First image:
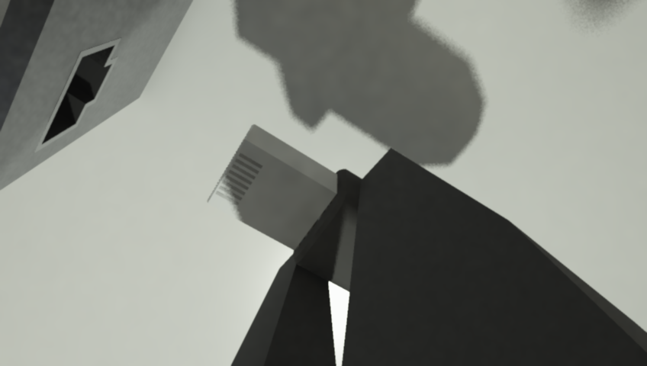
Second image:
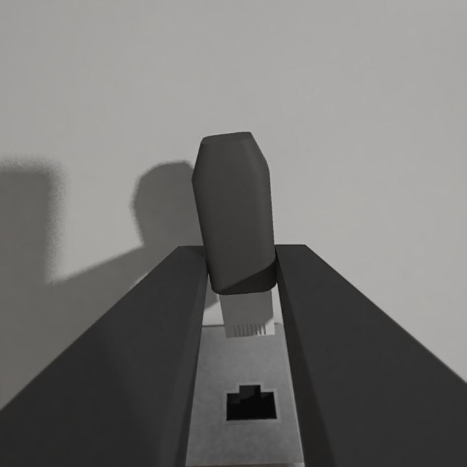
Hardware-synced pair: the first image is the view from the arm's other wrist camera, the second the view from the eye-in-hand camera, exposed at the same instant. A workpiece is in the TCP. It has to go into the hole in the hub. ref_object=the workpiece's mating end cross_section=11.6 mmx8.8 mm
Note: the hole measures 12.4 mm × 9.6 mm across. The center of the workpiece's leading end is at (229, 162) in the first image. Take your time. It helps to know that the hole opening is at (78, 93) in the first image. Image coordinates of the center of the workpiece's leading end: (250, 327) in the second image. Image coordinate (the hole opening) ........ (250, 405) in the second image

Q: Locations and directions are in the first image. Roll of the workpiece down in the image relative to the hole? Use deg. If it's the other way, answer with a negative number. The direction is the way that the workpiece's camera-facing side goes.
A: -1
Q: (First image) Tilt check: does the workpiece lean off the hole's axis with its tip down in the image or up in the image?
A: Down
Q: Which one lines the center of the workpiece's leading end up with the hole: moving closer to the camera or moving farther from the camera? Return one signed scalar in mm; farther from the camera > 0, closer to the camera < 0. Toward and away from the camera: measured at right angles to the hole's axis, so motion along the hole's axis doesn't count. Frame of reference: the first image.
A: -7.2
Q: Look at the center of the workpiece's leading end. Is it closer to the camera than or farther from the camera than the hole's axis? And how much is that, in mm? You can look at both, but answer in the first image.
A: Farther, 7.2 mm
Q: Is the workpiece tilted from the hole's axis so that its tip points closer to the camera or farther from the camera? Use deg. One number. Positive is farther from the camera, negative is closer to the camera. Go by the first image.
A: 2
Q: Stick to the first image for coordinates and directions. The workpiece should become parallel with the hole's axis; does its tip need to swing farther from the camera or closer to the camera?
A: Closer
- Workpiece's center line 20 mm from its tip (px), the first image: (344, 228)
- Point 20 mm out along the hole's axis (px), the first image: (225, 186)
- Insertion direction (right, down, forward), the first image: [-0.80, -0.54, -0.26]
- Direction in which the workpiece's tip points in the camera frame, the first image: [-0.84, -0.50, -0.23]
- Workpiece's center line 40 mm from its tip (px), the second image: (230, 169)
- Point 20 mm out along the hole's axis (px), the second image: (248, 349)
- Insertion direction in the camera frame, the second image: [0.05, 0.89, 0.46]
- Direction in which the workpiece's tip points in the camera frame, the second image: [0.12, 0.88, 0.46]
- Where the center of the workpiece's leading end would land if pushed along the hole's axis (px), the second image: (252, 378)
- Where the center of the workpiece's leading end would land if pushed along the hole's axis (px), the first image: (107, 82)
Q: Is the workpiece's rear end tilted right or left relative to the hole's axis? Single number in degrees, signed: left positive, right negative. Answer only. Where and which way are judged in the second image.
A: 4
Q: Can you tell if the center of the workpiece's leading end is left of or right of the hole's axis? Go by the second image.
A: Right
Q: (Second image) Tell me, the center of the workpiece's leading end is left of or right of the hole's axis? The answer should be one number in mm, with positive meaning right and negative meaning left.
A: 0.7
